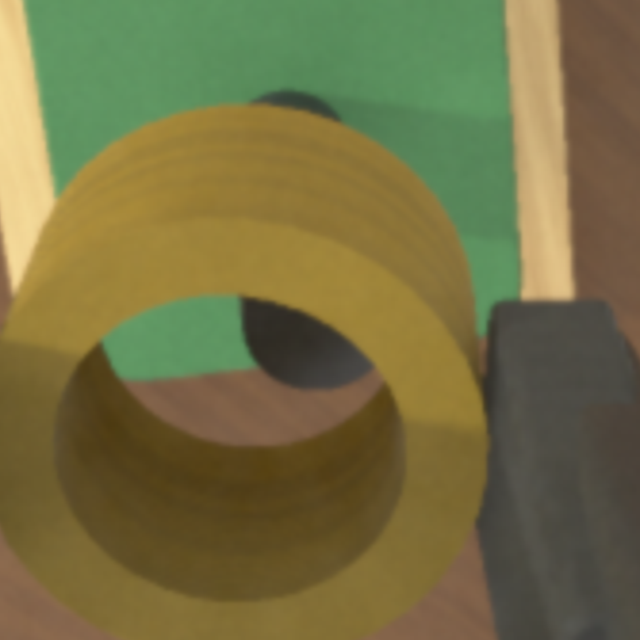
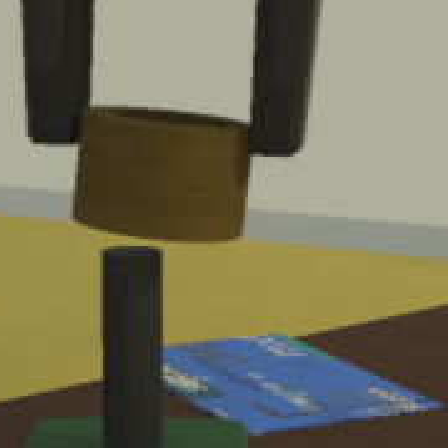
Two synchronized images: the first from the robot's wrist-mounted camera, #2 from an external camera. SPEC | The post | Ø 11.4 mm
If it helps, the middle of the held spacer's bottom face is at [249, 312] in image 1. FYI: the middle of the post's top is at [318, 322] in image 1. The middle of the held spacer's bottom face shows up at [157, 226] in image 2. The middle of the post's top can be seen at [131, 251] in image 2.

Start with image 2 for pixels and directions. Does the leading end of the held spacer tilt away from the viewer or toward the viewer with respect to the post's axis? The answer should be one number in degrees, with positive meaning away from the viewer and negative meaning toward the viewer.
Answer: -1
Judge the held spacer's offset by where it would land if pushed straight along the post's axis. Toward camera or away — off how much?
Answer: 4.1 mm toward the camera.
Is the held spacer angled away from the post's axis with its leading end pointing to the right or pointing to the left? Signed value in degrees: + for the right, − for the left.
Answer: -6
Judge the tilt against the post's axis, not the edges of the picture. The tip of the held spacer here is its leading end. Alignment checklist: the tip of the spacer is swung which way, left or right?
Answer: left
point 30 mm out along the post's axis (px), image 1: [358, 530]
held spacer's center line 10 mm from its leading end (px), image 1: [240, 379]
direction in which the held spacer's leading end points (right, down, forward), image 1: [0.07, -0.41, 0.91]
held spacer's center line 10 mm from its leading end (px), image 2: [162, 171]
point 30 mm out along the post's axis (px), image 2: [129, 89]
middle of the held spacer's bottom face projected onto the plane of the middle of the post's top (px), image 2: [157, 255]
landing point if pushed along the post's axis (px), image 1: [246, 281]
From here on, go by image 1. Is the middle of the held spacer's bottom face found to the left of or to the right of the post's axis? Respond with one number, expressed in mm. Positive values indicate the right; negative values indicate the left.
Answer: -4.8
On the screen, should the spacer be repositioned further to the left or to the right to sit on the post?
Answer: It should be repositioned further to the right.
